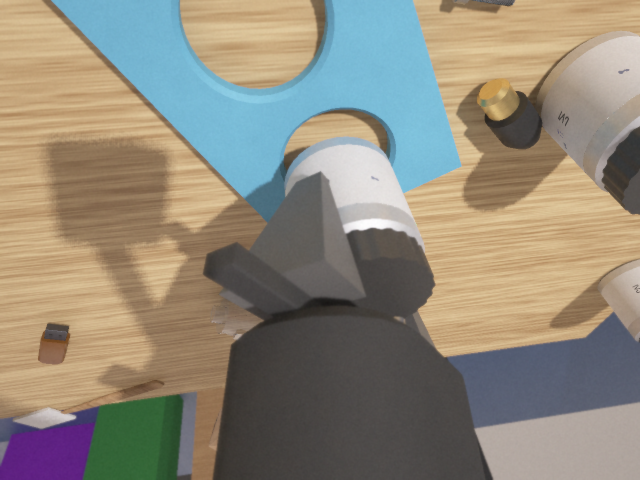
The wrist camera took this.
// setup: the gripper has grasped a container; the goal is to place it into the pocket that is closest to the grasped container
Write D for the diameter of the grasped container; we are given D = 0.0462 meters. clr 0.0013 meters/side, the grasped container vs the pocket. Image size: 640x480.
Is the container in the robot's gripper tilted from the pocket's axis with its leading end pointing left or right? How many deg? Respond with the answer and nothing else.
0°
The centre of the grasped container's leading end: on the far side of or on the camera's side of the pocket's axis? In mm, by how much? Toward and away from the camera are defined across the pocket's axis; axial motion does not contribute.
1.0 mm to the far side
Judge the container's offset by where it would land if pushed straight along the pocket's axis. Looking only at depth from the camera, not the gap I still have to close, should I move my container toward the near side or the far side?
Toward the near side.
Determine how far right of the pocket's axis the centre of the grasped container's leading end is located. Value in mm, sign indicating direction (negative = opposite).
-2.5
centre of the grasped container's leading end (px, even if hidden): (337, 180)
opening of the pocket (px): (338, 161)
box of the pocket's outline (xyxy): [284, 112, 391, 201]
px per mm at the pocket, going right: 2.2
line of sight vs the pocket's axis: 39°
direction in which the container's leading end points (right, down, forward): [-0.14, -0.74, 0.66]
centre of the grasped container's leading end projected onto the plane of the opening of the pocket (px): (333, 164)
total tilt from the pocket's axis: 0°
